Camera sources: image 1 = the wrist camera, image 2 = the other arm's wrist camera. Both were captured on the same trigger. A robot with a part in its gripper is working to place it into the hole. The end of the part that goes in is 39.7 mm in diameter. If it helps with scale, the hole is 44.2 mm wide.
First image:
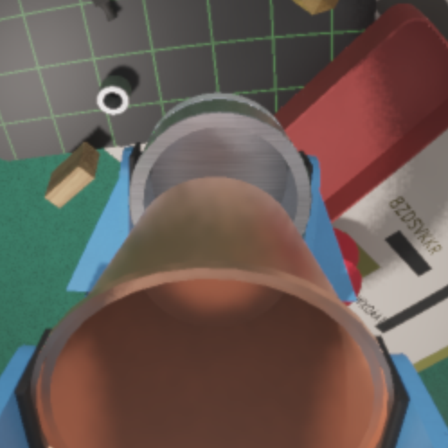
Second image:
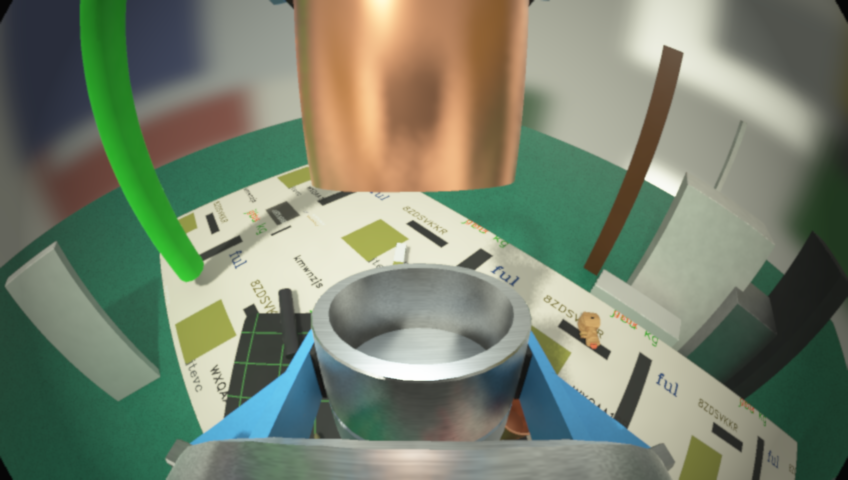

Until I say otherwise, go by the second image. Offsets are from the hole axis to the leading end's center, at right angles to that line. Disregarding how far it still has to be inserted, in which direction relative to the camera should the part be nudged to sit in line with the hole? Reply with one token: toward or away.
away
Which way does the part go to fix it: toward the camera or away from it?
Away from the camera, 2.9 mm.
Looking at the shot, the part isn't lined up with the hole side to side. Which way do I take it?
Right
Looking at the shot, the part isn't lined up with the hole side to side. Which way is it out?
Left
